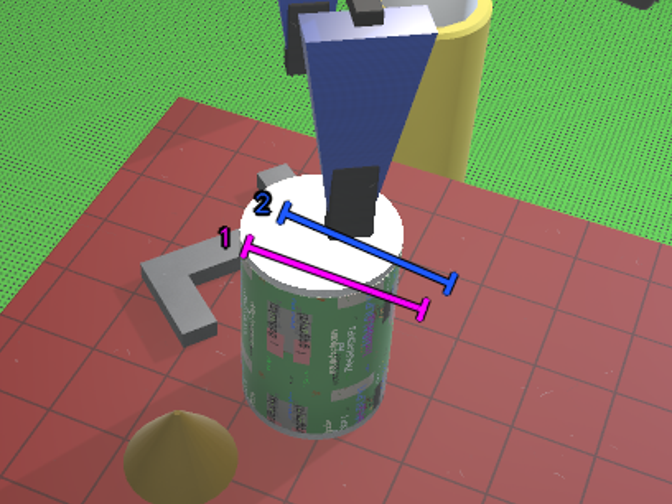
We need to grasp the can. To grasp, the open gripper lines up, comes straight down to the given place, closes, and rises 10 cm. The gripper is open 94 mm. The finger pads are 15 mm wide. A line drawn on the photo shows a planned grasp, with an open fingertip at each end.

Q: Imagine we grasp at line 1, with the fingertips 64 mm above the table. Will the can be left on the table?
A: No.
